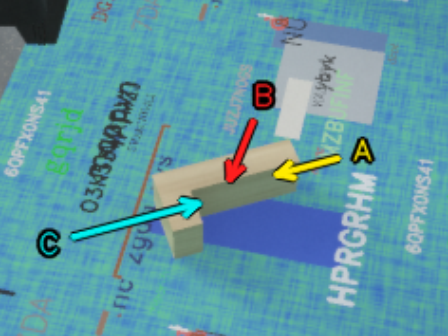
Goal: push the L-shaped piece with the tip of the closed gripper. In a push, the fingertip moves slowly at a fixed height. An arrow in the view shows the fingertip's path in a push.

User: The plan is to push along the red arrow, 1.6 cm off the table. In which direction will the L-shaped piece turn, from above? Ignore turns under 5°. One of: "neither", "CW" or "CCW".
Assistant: CW
